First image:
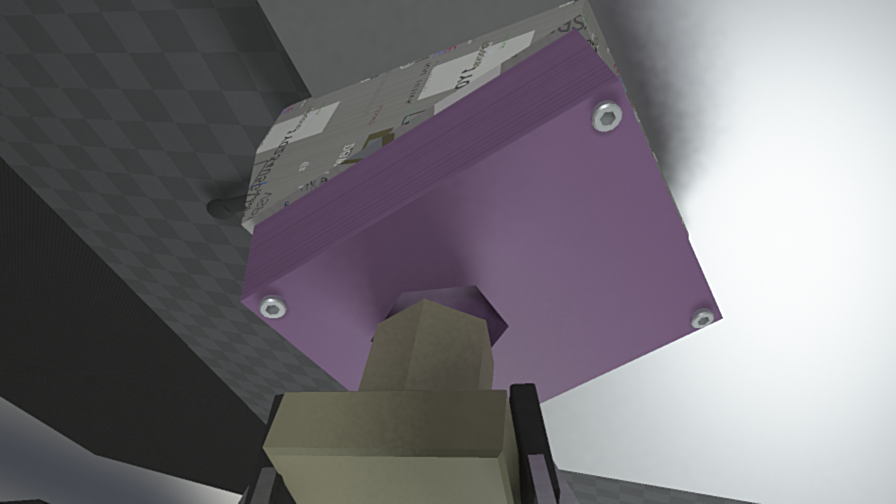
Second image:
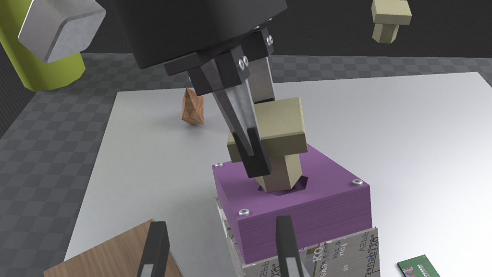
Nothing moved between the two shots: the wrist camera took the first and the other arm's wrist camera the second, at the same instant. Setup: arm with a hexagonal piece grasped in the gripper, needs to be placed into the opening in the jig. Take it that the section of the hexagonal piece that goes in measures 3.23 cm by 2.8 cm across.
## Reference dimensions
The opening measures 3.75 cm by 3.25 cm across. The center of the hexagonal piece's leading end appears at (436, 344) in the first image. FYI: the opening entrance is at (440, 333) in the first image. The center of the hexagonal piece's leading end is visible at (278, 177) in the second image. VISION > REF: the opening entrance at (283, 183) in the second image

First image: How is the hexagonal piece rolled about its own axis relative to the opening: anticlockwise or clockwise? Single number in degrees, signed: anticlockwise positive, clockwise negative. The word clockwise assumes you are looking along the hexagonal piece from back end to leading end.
-21

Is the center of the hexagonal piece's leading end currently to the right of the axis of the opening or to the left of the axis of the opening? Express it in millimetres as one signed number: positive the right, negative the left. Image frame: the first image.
-1.4

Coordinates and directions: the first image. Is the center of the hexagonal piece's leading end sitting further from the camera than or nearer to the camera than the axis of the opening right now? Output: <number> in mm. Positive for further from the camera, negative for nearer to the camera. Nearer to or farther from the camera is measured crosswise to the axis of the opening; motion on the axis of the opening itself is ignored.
-2.4

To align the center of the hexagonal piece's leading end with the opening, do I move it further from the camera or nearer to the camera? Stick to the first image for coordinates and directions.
further

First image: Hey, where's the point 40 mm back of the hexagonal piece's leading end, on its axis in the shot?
(410, 485)

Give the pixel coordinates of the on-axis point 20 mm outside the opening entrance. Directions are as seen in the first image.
(450, 393)

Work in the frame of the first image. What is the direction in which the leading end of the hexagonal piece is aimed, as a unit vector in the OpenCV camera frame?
[0.13, -0.63, 0.77]

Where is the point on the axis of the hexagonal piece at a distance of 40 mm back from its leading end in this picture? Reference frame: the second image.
(267, 127)

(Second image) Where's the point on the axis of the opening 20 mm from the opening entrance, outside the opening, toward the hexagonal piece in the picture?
(279, 156)

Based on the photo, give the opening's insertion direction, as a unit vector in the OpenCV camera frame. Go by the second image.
[0.15, 0.94, 0.29]

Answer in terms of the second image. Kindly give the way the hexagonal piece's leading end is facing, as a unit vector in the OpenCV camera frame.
[0.22, 0.83, 0.52]

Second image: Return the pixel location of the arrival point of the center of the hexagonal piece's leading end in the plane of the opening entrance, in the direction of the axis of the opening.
(279, 184)

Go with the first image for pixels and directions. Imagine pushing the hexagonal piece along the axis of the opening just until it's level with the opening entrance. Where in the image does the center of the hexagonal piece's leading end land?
(434, 328)

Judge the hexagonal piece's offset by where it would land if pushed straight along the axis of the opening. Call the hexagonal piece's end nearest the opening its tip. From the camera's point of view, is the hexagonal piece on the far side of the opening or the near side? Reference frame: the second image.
The near side
